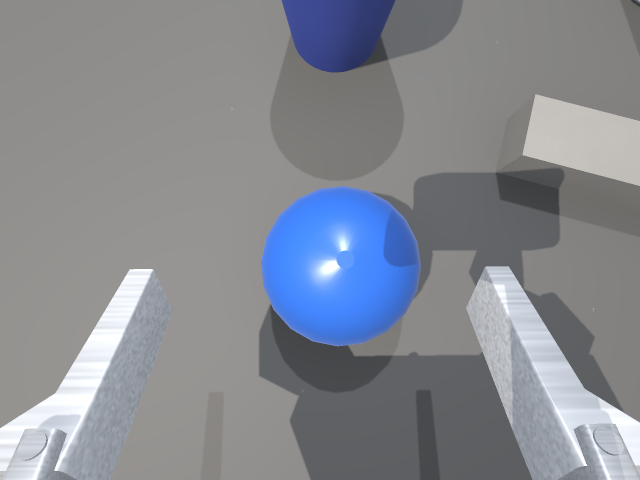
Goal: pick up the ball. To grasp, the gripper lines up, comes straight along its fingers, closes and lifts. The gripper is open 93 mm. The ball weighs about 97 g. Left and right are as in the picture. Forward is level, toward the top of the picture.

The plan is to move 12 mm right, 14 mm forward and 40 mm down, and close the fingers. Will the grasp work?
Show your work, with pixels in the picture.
Open fingertips: [236, 256] and [459, 255]
Their height above the table: 41 mm
Way in: clear.
The fingers overlap it by 32 mm from their tips.
Width at the pads: 67 mm
Once gripped, the pads press on it about 5° from head-on.
Weight: about 97 g
Center of mass: [339, 265]
The pads can hold that.
Answer: Yes.

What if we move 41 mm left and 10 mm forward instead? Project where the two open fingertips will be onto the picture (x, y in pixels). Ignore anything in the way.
[32, 258] and [339, 256]

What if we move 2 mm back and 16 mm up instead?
[136, 300] and [503, 297]
